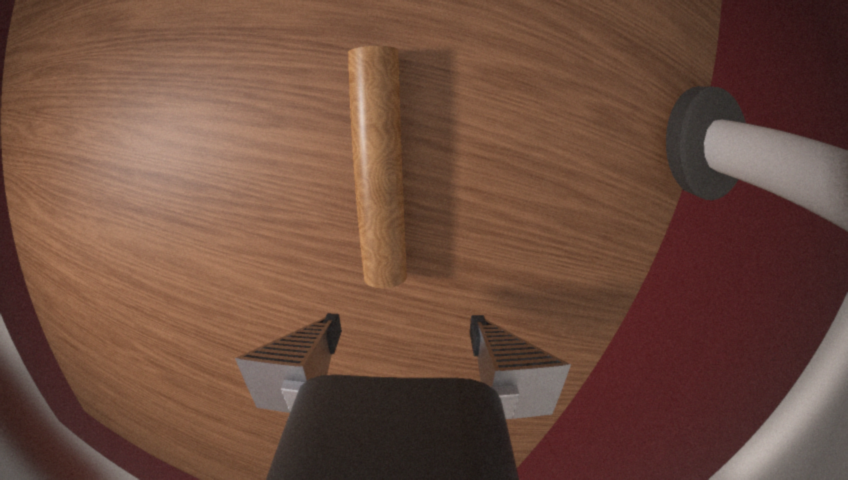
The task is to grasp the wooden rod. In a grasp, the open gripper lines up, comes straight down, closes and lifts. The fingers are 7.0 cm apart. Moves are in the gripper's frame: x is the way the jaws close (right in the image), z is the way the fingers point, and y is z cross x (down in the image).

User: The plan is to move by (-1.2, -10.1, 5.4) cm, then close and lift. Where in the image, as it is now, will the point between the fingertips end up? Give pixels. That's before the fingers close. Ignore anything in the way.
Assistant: (386, 121)

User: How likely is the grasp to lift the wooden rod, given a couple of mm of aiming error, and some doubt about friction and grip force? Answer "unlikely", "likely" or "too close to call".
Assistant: likely
